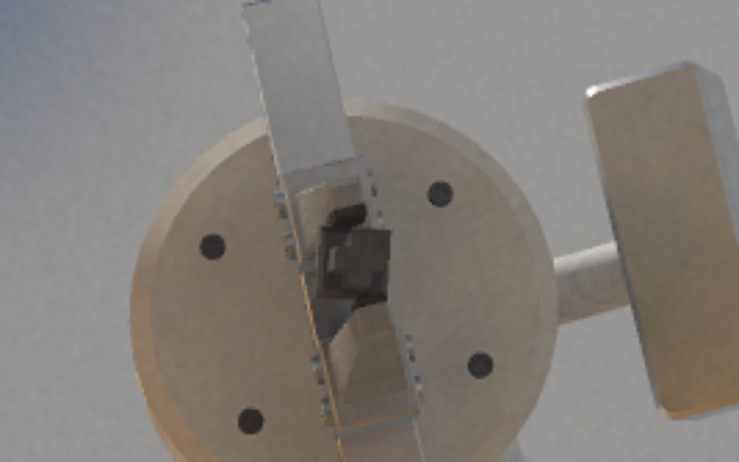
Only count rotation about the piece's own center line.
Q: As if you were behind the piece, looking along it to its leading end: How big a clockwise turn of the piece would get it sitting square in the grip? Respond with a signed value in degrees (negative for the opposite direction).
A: 16
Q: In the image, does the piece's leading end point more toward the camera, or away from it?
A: toward
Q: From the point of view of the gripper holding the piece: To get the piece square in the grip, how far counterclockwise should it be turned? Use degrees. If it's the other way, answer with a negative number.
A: -16
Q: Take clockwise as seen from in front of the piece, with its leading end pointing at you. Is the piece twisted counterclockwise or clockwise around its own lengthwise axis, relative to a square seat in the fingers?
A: clockwise
